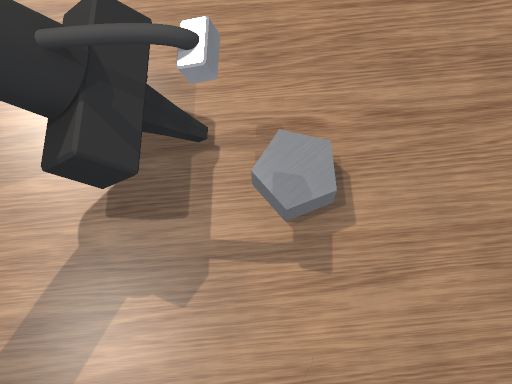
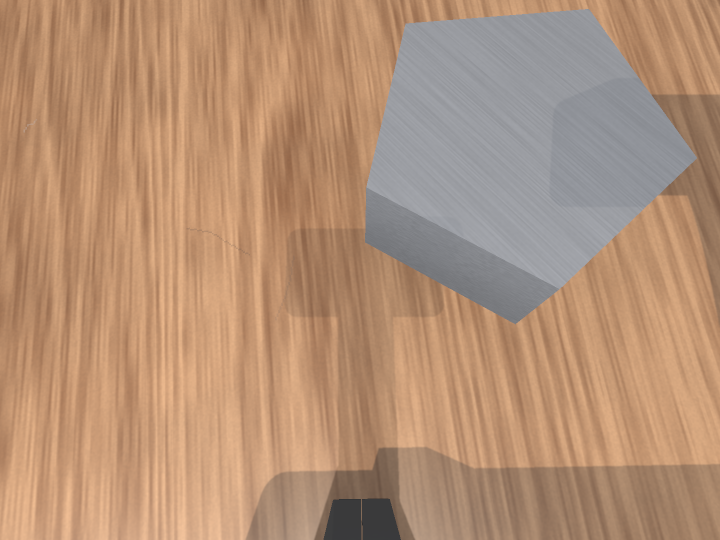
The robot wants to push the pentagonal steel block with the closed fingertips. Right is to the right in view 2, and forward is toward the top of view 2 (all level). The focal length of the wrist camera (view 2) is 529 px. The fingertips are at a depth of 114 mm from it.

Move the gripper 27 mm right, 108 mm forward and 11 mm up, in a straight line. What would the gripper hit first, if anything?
The pentagonal steel block
